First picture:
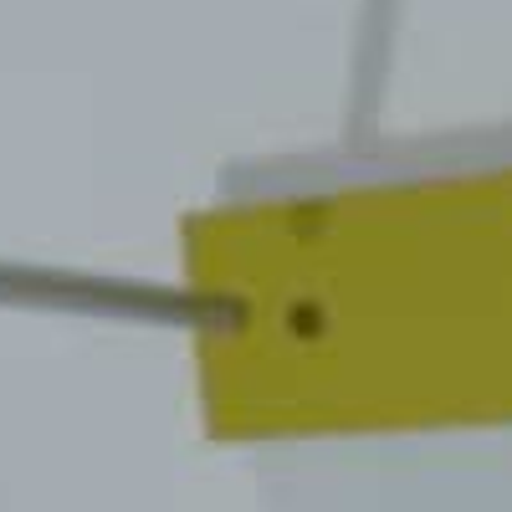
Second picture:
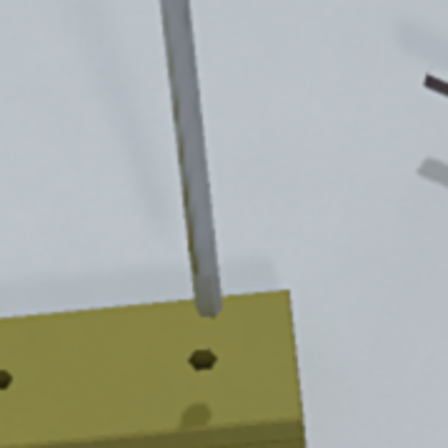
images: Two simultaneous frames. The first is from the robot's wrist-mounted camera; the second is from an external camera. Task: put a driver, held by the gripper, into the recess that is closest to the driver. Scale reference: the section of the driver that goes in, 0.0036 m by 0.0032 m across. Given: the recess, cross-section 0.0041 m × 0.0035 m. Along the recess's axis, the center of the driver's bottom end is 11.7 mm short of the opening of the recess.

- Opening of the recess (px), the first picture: (306, 319)
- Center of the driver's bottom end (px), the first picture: (235, 314)
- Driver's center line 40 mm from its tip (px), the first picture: (3, 283)
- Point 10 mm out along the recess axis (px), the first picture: (261, 327)
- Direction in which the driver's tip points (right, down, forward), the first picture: [0.59, 0.12, 0.80]
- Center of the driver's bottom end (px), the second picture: (209, 308)
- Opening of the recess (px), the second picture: (202, 359)
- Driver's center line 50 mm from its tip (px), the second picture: (183, 78)
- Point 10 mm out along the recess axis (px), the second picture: (197, 309)
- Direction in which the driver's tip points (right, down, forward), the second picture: [0.08, 0.59, 0.80]
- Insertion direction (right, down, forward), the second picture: [0.08, 0.69, 0.72]
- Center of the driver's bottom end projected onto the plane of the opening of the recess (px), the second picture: (215, 367)
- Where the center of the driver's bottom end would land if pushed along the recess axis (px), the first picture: (289, 305)
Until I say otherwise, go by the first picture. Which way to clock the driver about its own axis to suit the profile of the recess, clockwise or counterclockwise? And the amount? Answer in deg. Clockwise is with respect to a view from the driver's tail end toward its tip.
Can't tell exactly from this view: probably between 15 degrees clockwise and 13 degrees counterclockwise. I'd look again from closer, or from another side.
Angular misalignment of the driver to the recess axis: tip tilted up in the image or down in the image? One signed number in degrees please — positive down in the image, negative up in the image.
7
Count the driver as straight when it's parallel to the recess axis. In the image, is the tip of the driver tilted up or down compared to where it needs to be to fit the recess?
down
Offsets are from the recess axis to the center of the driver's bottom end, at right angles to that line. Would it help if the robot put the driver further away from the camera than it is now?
No
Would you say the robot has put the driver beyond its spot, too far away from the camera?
Yes
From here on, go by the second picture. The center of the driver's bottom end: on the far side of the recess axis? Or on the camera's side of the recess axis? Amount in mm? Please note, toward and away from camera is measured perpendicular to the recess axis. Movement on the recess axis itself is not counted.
Camera's side, 1.5 mm
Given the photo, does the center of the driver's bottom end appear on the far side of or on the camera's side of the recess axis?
Camera's side
